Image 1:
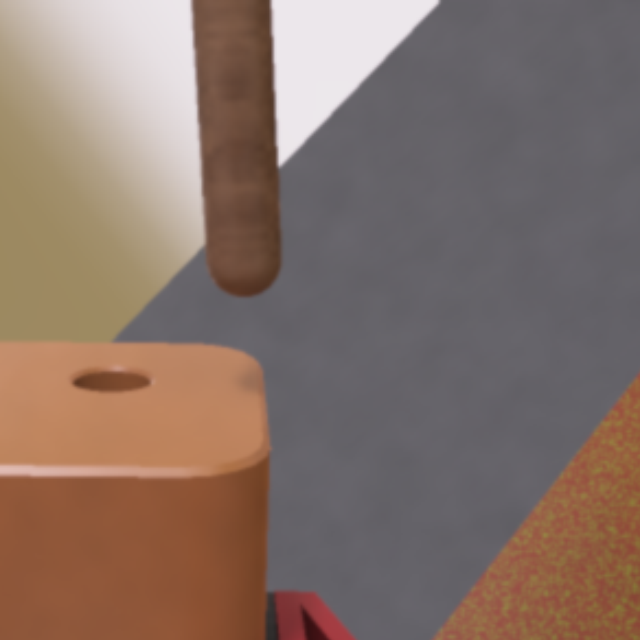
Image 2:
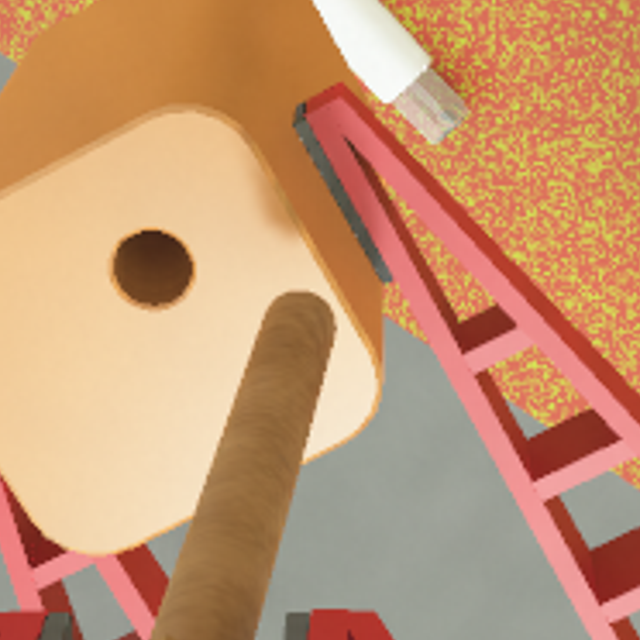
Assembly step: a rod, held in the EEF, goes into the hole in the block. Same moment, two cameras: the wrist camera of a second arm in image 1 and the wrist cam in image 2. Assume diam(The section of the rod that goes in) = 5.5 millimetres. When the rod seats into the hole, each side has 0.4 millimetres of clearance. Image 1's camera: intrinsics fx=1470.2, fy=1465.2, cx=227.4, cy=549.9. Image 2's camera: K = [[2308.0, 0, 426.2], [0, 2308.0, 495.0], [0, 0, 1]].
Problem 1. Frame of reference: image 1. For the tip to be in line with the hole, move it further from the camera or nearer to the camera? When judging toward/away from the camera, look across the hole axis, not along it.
further
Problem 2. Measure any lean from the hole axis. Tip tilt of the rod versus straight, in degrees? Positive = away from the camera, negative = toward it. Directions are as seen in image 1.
-2°
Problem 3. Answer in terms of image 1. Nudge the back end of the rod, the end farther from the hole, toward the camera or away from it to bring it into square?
Toward the camera
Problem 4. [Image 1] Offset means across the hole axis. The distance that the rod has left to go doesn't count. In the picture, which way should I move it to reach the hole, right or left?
left
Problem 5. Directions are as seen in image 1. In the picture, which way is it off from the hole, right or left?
right
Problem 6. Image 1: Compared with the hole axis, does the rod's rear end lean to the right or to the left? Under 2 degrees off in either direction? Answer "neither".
left
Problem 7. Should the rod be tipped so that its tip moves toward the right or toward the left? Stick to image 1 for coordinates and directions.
Its tip should move toward the left.
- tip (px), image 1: [245, 295]
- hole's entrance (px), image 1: [112, 378]
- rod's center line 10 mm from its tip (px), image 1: [238, 155]
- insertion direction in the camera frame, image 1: [-0.01, 0.91, 0.40]
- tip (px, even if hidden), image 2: [303, 314]
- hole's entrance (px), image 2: [152, 269]
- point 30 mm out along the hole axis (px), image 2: [109, 416]
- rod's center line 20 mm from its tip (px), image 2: [271, 418]
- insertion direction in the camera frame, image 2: [-0.01, -0.41, 0.91]
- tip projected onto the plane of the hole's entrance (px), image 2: [307, 277]
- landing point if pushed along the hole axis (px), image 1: [243, 405]
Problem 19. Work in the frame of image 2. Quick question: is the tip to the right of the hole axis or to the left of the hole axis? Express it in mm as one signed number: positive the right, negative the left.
12
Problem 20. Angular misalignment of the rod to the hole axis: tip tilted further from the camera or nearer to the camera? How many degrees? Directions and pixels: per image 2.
1 degree nearer
